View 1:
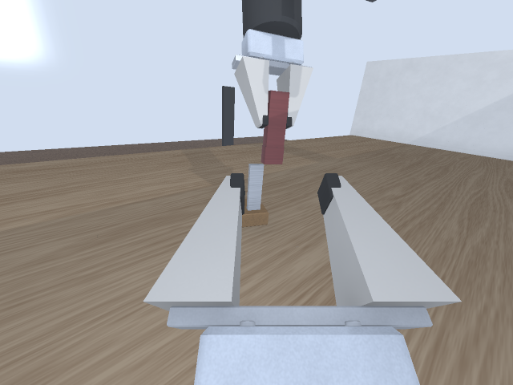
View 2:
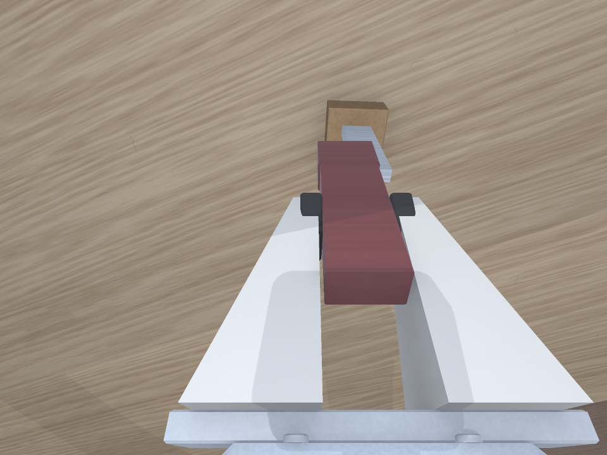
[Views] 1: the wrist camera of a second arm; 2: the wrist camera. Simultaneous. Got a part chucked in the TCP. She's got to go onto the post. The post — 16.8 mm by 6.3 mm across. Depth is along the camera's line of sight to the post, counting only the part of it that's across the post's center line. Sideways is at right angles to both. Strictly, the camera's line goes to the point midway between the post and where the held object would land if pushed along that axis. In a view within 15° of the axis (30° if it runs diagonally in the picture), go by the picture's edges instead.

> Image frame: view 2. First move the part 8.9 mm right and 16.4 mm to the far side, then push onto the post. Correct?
Not yet. Swing the part's tail end 2° right and 3° to the near side, pivoting on its leading end. Roll it 2° clockwise, as seen from its tail end. Then make that move, and slide it straight on.

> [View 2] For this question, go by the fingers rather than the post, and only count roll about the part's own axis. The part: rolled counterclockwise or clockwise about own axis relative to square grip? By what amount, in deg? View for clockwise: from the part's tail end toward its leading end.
0°
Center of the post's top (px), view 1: [256, 164]
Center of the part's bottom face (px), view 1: [271, 163]
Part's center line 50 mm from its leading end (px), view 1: [275, 117]
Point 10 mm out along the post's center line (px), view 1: [257, 156]
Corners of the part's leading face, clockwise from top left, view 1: [260, 162], [278, 162], [282, 164], [264, 164]
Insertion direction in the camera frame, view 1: [-0.07, 0.92, 0.39]
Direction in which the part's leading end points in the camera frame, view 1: [-0.07, 0.94, 0.34]
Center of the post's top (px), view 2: [372, 175]
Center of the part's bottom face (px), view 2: [344, 154]
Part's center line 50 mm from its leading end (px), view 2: [356, 226]
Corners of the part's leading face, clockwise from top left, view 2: [317, 140], [372, 140], [369, 167], [317, 167]
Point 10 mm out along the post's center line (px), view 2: [376, 185]
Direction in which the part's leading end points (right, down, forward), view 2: [0.00, -0.61, 0.80]
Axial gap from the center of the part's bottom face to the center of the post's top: 4.4 mm
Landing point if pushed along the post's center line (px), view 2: [343, 150]
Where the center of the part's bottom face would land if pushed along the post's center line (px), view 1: [271, 166]
